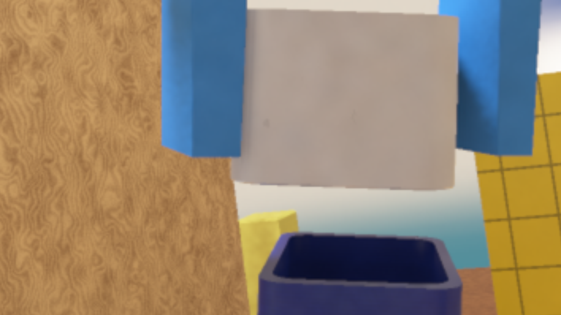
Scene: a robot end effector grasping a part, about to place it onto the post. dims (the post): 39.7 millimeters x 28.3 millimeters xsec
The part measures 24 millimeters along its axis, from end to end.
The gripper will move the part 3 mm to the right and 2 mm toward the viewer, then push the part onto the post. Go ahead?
Yes. It's already straight, so go ahead.

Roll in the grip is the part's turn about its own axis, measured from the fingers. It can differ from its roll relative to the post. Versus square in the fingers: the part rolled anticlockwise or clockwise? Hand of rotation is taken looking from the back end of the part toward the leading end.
clockwise
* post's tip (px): (361, 256)
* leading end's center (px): (343, 171)
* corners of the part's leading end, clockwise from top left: (224, 183), (258, 155), (432, 161), (459, 192)
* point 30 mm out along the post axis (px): (367, 64)
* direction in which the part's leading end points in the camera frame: [-0.03, 1.00, -0.07]

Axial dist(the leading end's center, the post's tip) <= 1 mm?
no
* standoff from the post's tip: 13 mm
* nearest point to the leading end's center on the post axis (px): (363, 173)
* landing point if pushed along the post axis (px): (341, 252)
